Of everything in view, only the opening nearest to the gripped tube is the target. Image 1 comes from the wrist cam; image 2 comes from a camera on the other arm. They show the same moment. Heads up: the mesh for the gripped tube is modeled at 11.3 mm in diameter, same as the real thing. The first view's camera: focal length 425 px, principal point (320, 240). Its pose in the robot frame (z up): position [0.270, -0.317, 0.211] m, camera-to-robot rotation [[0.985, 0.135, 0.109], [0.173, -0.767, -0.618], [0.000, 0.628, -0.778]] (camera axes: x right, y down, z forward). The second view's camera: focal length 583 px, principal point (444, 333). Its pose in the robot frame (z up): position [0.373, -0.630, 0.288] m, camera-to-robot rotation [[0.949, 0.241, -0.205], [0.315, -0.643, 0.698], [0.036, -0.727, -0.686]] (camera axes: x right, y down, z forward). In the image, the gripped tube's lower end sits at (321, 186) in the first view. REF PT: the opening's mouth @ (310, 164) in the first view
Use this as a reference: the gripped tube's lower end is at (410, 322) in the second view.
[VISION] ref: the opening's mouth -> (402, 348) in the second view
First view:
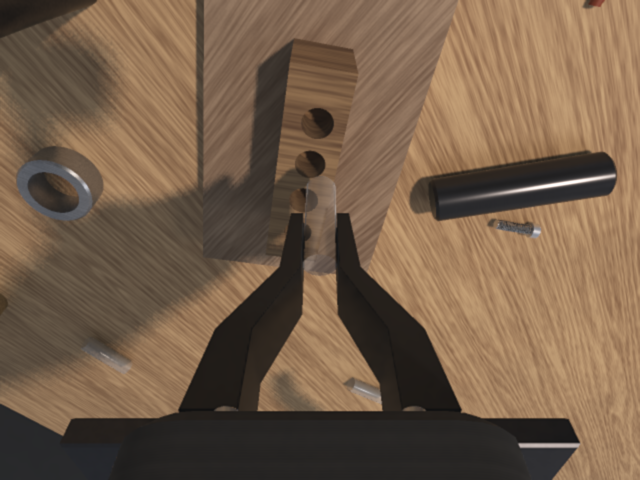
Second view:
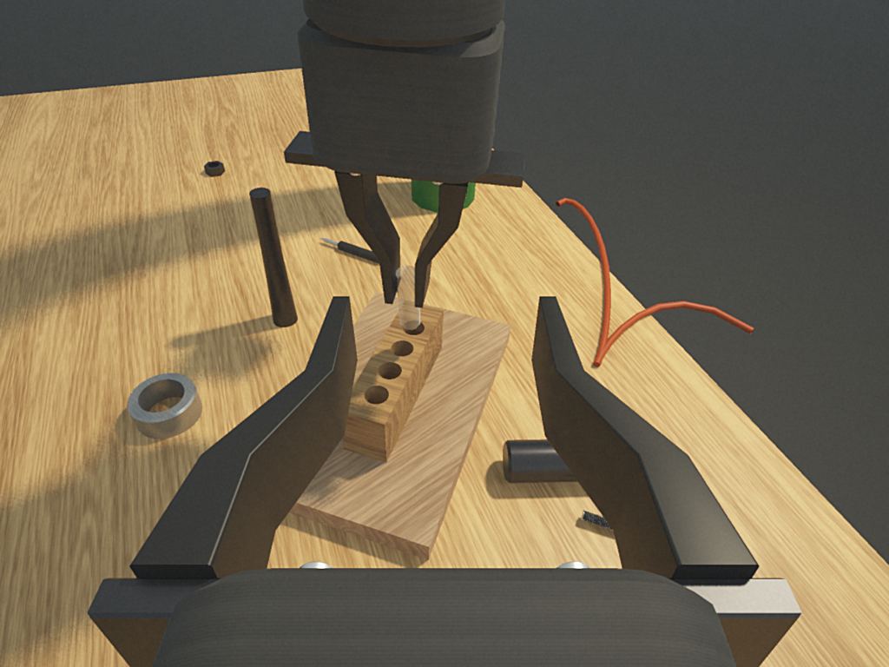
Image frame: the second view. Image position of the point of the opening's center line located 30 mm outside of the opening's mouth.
(401, 309)
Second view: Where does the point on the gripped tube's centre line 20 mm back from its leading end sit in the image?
(408, 299)
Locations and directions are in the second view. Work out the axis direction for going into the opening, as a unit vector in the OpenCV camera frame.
[-0.04, 0.73, 0.69]
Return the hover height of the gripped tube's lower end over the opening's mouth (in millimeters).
19.8 mm
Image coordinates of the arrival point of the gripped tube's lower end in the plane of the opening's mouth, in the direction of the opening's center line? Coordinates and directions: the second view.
(410, 347)
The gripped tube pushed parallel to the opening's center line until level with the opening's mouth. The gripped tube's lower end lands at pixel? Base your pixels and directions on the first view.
(320, 161)
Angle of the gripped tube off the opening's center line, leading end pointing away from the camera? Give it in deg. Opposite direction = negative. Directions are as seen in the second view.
+9
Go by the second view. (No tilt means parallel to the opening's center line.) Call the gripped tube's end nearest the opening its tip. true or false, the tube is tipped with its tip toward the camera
false
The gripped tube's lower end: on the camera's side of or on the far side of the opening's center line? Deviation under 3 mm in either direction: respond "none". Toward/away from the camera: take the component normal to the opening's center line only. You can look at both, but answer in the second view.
none
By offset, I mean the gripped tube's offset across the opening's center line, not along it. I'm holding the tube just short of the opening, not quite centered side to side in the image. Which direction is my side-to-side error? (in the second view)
Rightward.
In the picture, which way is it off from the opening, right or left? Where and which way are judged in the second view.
right
